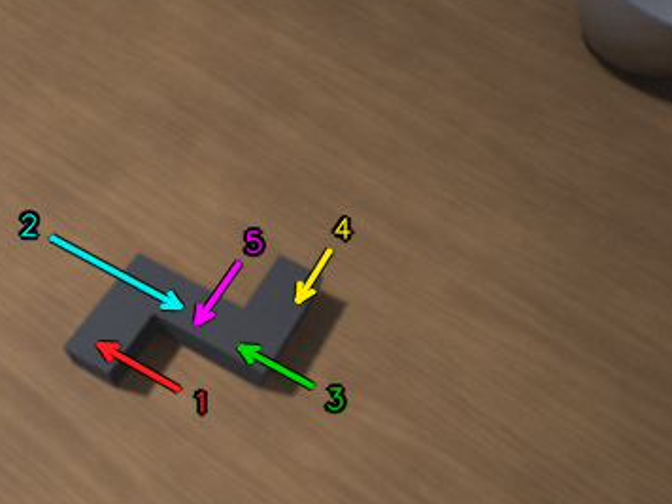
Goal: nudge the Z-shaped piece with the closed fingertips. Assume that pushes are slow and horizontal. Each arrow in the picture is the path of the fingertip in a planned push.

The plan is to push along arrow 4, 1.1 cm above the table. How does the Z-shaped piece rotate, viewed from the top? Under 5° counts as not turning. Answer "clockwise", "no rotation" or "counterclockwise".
clockwise
